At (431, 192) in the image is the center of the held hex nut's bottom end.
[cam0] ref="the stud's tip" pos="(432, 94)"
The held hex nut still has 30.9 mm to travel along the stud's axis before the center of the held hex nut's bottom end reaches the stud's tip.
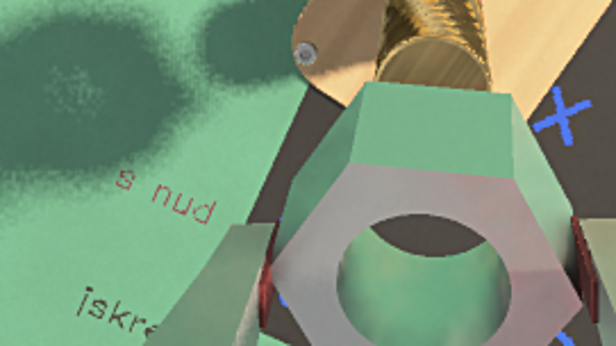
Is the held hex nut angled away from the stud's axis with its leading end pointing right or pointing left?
right
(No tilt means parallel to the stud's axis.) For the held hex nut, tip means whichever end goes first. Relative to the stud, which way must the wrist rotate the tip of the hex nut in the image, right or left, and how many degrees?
Left, 3 degrees
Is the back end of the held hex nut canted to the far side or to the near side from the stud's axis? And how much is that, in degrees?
far side, 9°
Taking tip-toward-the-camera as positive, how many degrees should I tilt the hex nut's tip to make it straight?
-9 degrees
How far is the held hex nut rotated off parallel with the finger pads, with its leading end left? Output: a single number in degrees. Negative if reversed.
-4
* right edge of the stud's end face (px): (488, 95)
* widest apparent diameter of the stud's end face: 111 px
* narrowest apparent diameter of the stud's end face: 106 px
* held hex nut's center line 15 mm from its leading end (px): (424, 276)
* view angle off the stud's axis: 24°
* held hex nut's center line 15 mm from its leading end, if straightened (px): (430, 258)
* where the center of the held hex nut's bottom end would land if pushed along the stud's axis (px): (432, 94)
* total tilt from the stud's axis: 10°
